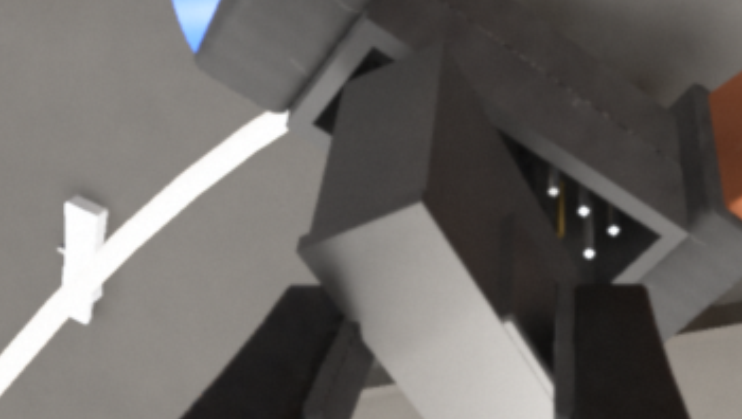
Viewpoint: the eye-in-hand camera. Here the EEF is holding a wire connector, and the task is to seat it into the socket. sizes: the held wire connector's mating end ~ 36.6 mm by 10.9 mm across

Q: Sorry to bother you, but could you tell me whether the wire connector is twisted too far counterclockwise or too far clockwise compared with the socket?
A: Clockwise

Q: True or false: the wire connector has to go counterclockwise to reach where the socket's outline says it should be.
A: True.

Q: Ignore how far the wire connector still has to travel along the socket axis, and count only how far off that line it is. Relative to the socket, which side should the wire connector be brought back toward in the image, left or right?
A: Right

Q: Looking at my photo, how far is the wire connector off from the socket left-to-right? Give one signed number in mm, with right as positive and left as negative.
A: -1.2 mm

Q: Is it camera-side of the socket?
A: No.

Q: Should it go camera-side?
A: Yes.

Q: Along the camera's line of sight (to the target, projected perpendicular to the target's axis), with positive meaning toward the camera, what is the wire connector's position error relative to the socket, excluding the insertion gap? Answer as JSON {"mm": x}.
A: {"mm": -2.2}

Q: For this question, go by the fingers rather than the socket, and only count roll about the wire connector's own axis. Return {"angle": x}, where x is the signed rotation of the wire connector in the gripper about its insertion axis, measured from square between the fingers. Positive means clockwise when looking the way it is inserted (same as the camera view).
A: {"angle": -24}

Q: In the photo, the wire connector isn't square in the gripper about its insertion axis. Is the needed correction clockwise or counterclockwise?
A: Clockwise

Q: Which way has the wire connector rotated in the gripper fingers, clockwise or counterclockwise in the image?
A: Counterclockwise
